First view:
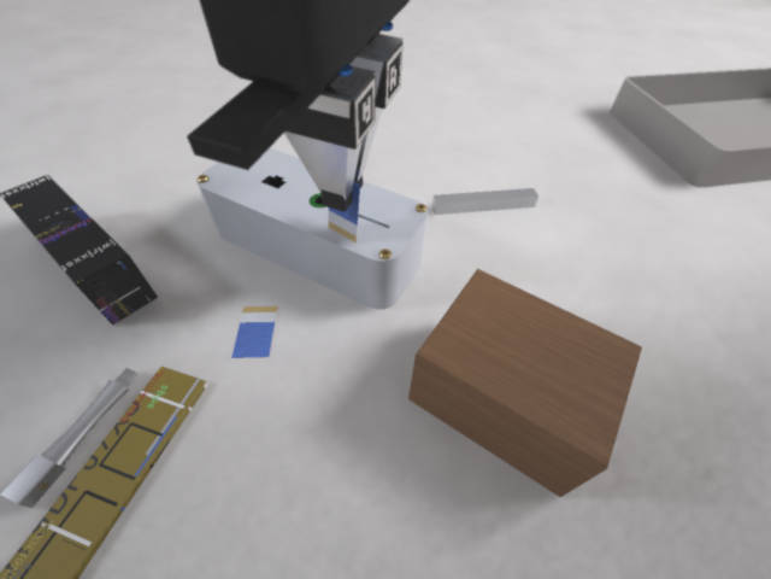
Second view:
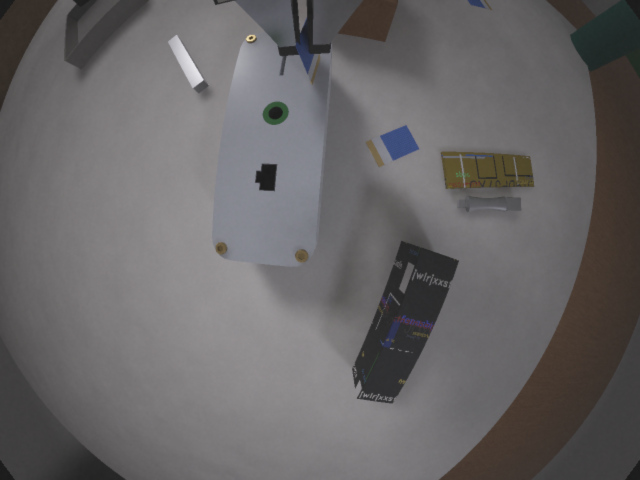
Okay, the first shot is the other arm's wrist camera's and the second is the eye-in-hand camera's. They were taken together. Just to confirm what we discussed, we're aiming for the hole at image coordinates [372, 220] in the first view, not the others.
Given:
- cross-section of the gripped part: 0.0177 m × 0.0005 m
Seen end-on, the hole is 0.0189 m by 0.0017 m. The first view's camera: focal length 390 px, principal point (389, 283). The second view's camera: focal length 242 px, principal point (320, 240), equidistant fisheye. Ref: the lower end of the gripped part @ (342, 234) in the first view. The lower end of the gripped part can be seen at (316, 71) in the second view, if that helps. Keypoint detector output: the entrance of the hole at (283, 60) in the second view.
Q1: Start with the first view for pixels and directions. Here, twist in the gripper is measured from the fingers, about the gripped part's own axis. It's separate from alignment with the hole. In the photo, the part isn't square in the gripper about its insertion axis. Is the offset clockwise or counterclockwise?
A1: Clockwise

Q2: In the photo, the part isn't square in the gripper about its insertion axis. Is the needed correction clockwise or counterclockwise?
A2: Counterclockwise

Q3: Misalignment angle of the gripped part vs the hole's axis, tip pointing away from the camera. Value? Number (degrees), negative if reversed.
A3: -6

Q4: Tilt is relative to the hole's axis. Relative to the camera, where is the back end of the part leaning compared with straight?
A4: Away from the camera

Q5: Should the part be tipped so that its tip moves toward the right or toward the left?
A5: Its tip should move toward the right.

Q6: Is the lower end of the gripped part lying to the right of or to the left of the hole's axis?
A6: Left

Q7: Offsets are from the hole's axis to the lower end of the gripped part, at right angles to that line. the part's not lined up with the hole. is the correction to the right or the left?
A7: to the right

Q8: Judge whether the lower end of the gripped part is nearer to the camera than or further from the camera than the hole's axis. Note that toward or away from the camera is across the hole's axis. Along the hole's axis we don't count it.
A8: Nearer

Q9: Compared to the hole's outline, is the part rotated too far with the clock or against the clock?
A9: with

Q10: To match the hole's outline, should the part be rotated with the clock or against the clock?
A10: against
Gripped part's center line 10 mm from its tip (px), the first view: (342, 217)
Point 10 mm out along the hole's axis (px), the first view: (372, 204)
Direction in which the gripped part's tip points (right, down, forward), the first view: [-0.11, 0.72, 0.68]
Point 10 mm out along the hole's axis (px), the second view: (280, 49)
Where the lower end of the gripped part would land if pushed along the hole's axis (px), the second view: (316, 71)
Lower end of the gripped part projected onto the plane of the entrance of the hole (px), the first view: (342, 235)
